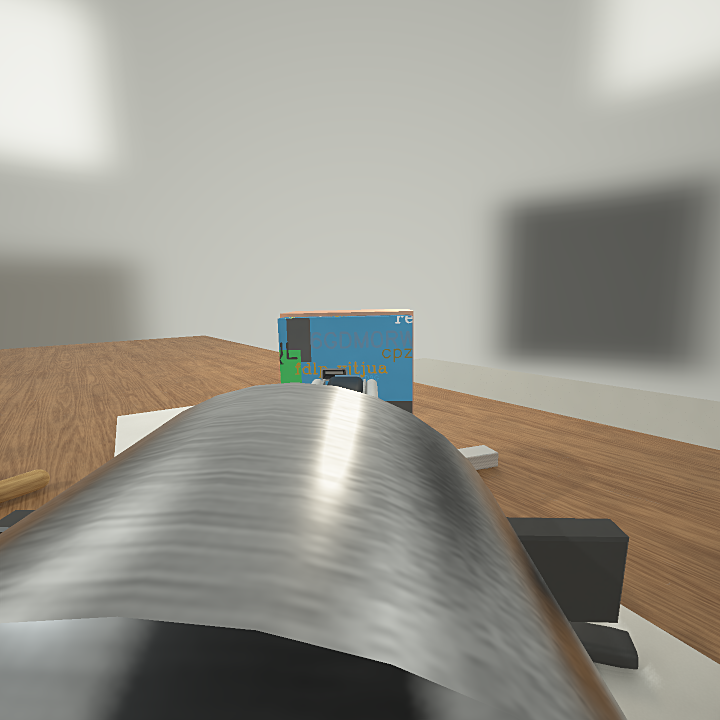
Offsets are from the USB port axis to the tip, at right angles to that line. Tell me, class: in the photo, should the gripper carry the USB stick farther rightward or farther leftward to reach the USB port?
It should carry it farther leftward.

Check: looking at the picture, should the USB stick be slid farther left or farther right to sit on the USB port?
Farther left

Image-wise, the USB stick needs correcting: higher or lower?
Lower
